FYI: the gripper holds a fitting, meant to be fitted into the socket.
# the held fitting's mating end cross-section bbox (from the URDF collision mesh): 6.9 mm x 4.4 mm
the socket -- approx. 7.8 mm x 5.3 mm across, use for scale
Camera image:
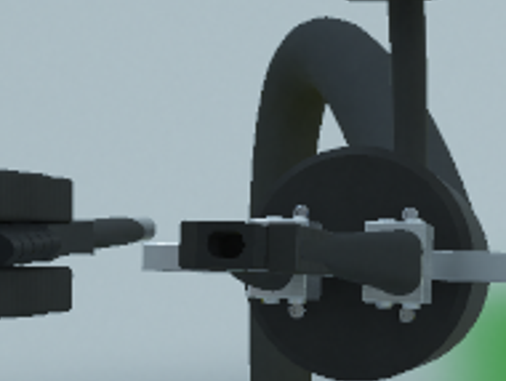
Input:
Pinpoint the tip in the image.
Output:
[139, 228]
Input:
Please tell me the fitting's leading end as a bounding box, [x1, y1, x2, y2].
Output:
[122, 216, 156, 240]
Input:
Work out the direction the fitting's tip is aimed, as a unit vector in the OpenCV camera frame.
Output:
[0.21, -0.09, 0.97]
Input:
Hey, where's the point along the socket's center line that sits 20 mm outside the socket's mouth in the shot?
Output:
[185, 239]
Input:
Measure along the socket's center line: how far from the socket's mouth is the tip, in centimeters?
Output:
1.8 cm
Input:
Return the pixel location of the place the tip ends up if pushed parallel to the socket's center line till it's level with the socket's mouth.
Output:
[179, 234]
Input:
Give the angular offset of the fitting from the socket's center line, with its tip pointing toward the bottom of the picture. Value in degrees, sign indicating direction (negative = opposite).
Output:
-7
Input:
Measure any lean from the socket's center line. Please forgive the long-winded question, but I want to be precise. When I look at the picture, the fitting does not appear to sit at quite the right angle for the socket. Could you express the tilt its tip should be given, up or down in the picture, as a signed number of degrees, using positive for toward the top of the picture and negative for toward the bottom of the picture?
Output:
-7°
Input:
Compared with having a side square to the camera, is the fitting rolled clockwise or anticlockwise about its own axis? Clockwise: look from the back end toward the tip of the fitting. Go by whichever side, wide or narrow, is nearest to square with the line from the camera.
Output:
clockwise
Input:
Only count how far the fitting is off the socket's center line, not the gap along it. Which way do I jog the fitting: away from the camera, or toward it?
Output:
toward
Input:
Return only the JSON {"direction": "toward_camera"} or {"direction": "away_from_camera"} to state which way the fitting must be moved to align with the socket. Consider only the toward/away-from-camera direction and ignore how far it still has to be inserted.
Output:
{"direction": "toward_camera"}
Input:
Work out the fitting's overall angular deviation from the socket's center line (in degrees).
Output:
7°
